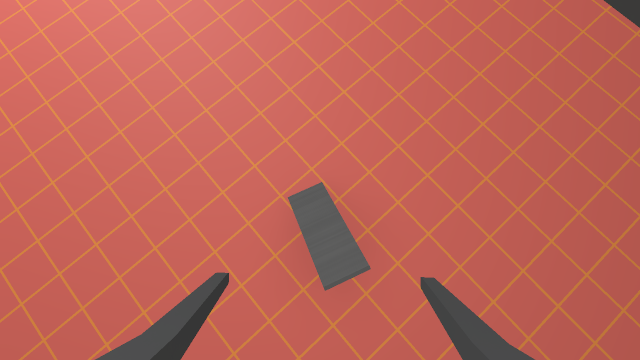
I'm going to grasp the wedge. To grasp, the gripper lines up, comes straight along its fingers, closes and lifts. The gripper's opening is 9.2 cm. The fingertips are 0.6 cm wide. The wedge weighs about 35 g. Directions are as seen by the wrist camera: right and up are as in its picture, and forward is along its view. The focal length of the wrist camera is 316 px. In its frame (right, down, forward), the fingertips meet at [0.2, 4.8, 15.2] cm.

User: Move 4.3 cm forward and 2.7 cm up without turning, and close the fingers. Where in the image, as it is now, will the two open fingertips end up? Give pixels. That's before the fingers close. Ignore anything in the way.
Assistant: [248, 212] and [397, 215]

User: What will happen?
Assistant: It slips out of the fingers as they lift.
